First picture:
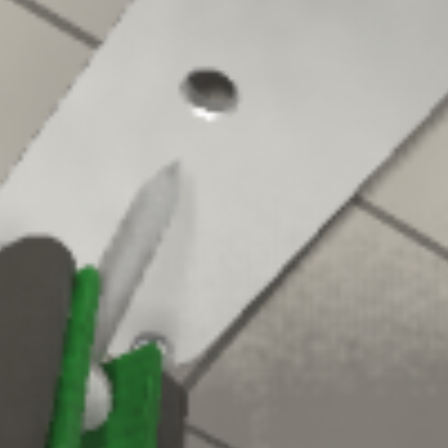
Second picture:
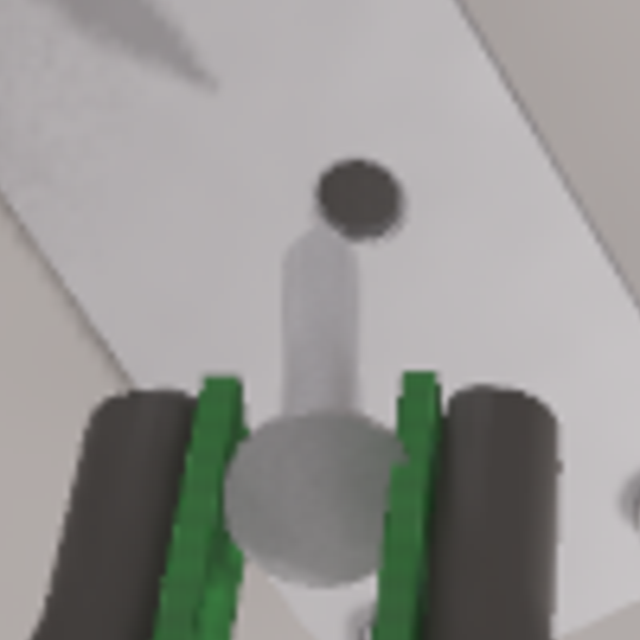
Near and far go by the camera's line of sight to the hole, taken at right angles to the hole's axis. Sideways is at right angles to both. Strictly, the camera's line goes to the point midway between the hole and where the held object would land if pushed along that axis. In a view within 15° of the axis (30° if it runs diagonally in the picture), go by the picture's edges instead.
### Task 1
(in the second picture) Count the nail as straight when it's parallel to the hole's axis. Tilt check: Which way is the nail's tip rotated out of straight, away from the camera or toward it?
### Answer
The tip is rotated 2° away from the camera.
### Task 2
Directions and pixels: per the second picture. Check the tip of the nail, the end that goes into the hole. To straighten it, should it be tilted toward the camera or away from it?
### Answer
Toward the camera
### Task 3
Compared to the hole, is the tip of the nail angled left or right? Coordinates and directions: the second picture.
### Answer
Left.
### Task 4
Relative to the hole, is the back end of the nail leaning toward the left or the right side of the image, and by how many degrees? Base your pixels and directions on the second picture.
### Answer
Toward the right side, 4 degrees
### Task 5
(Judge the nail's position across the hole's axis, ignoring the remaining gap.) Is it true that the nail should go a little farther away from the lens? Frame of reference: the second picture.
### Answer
Yes
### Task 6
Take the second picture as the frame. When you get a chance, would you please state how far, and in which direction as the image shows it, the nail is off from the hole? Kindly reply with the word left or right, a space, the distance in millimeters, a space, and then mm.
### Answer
left 2.2 mm
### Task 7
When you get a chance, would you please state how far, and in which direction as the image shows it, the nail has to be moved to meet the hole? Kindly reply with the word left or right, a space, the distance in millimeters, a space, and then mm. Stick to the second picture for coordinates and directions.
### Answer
right 2.2 mm
